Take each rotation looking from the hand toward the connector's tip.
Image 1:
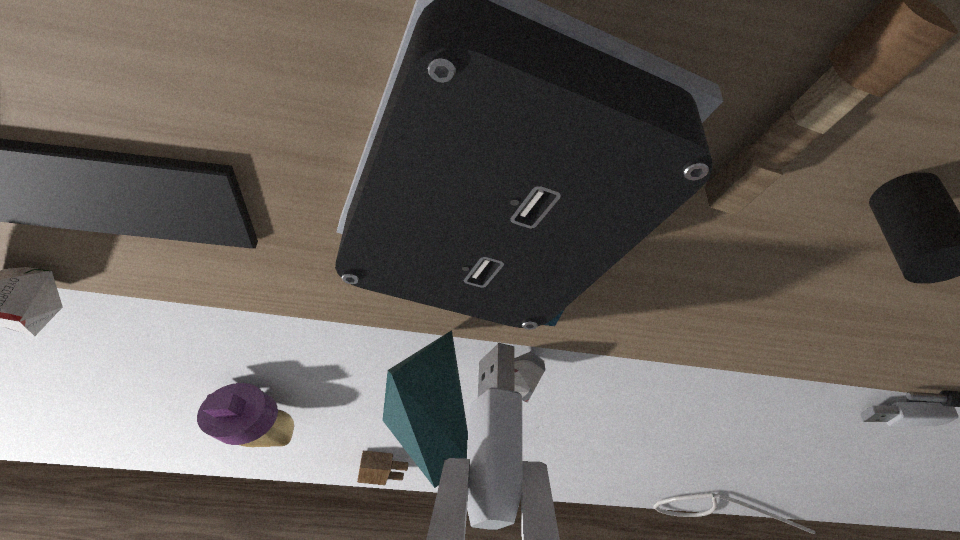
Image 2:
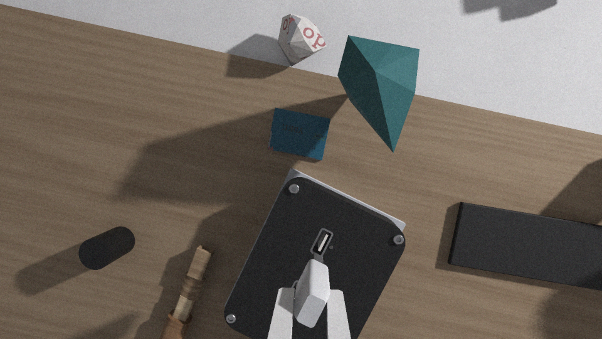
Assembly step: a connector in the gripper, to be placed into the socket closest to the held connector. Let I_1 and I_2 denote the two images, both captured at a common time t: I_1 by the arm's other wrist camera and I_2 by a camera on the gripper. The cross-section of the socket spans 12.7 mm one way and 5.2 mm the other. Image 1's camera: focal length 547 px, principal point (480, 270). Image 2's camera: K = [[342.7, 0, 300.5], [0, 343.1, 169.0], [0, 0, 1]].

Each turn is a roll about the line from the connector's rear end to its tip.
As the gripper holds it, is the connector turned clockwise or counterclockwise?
clockwise
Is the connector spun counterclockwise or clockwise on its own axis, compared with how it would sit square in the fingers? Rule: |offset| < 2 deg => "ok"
clockwise
